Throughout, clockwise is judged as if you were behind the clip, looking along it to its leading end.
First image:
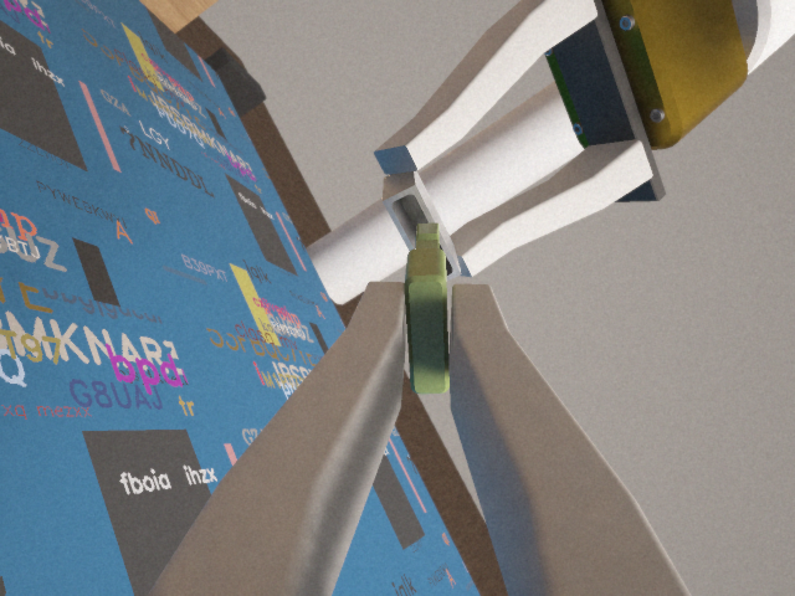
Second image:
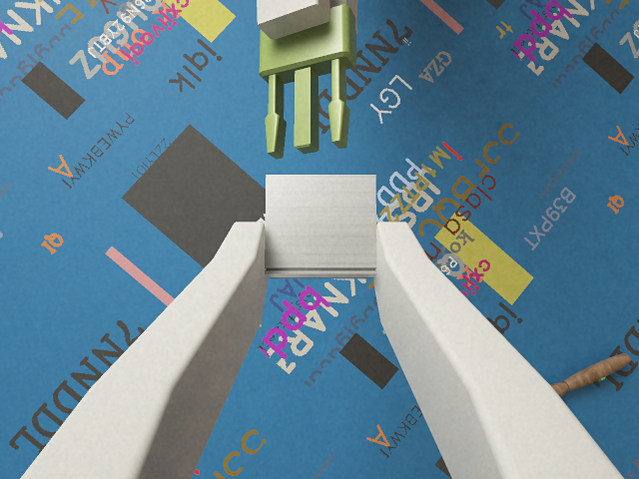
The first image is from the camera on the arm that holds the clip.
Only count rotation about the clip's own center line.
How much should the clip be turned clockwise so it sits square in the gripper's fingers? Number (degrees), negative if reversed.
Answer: 4

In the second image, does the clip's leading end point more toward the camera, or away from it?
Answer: Toward

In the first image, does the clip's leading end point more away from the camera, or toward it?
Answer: Away
